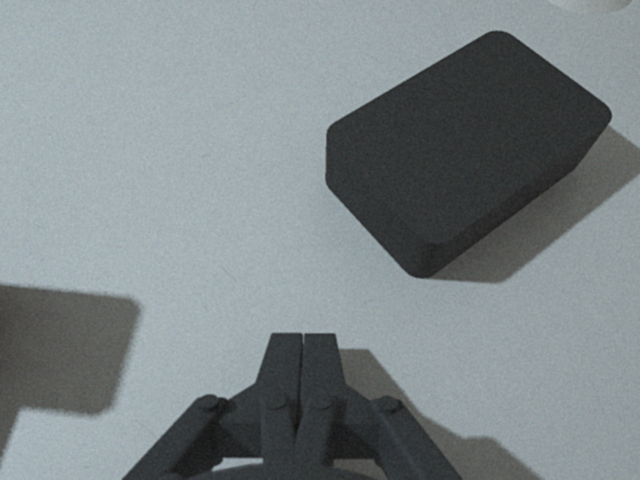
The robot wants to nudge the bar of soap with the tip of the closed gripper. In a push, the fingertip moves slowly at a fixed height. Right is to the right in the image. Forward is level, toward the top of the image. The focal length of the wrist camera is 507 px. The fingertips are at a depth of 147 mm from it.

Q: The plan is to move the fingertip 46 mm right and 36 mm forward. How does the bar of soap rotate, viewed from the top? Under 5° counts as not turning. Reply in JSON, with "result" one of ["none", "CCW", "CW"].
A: {"result": "CCW"}

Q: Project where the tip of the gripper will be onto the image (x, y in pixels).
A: (445, 238)

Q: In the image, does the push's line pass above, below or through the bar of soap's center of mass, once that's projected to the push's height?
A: Below it

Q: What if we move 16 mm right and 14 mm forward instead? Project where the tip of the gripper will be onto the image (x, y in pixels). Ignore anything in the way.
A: (356, 301)

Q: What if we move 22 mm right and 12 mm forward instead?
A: (375, 308)

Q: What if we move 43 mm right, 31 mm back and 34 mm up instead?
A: (508, 452)

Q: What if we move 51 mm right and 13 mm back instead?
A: (487, 395)
